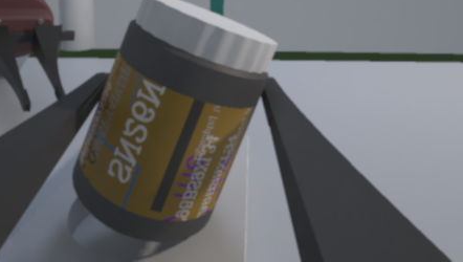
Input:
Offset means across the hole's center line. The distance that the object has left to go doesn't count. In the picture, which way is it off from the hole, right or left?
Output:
right

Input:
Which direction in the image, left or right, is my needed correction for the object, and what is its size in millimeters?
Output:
Left, 0.8 mm

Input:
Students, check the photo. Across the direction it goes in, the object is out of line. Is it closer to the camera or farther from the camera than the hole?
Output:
Closer

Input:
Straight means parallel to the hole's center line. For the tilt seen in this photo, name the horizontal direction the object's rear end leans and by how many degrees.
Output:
Right, 19.7°
